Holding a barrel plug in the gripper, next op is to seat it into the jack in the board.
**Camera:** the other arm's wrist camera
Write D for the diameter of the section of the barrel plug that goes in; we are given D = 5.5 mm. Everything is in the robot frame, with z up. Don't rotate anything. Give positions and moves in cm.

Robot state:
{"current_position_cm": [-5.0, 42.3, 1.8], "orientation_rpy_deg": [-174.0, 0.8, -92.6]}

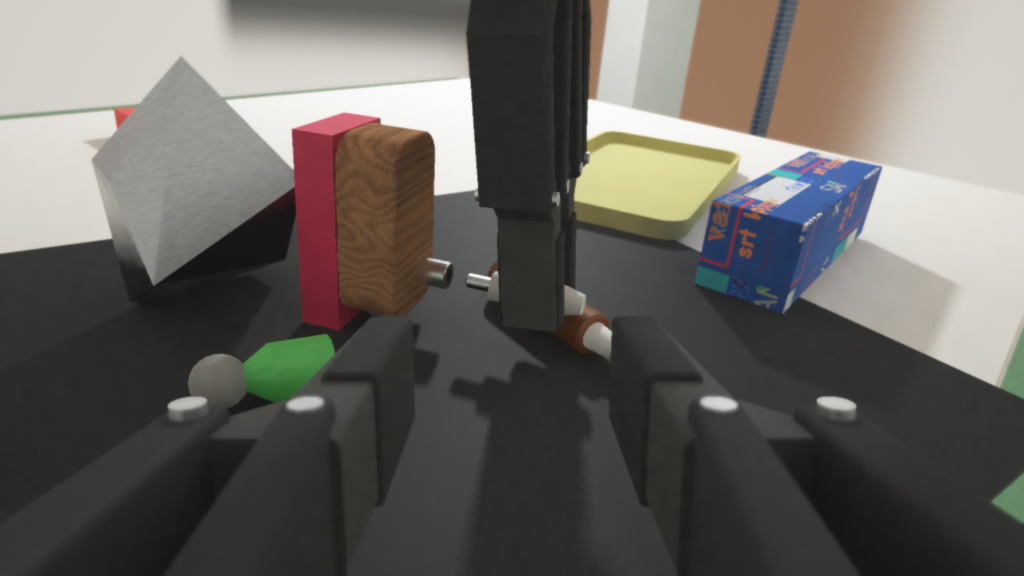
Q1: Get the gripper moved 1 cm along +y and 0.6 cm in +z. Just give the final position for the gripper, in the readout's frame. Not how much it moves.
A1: [-5.0, 43.3, 2.4]
